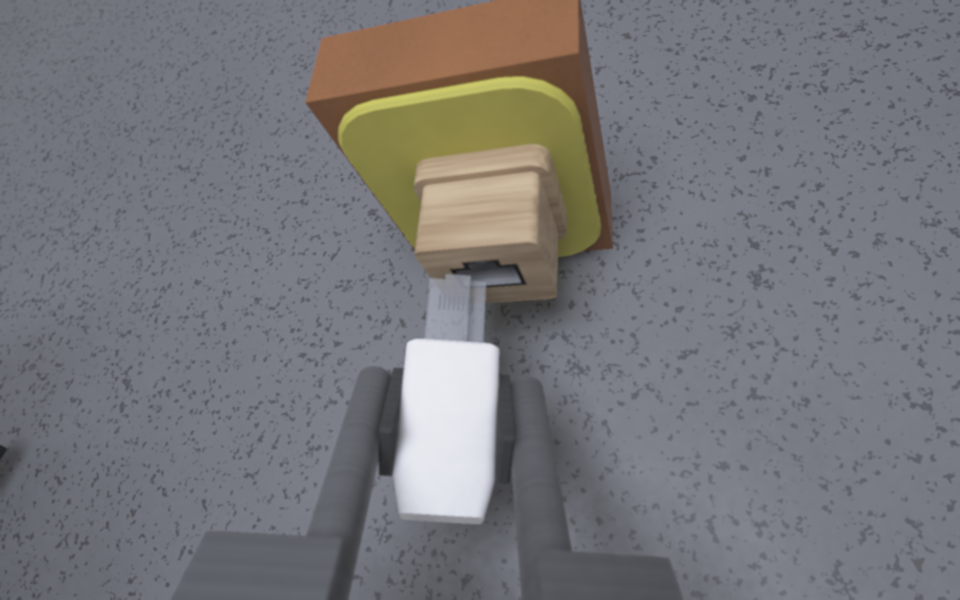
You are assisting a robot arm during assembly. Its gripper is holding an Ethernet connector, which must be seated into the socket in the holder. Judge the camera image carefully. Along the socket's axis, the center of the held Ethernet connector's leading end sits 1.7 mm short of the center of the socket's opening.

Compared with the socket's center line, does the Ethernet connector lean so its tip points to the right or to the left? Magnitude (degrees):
left, 1°

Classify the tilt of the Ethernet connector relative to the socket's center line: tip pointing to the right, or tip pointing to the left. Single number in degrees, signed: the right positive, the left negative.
-1

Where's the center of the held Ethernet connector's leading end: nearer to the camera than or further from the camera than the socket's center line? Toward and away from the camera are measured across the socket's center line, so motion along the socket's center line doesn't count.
further

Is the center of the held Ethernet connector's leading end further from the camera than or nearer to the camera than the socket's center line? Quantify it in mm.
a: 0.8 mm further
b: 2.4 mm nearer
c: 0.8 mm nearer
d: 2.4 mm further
d

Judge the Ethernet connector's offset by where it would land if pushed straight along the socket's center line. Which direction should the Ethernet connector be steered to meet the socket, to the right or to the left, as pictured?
It should be steered to the right.

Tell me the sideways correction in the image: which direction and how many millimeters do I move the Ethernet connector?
Right, 6.4 mm

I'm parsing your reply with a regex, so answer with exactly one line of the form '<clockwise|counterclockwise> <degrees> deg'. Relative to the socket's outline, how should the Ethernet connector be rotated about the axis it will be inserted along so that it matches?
counterclockwise 20 deg

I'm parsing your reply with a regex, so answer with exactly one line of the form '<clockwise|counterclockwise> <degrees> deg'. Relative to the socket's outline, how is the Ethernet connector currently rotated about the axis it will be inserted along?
clockwise 20 deg

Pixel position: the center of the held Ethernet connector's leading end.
(457, 286)

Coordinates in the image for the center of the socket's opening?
(488, 276)

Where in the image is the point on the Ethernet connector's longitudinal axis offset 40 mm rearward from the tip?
(444, 483)

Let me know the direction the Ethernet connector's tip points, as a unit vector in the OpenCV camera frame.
[0.05, -0.90, 0.44]

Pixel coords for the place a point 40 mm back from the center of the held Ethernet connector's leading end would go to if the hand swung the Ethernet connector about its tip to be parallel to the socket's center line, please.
(438, 483)

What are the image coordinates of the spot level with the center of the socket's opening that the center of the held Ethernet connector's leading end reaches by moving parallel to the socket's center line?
(458, 279)
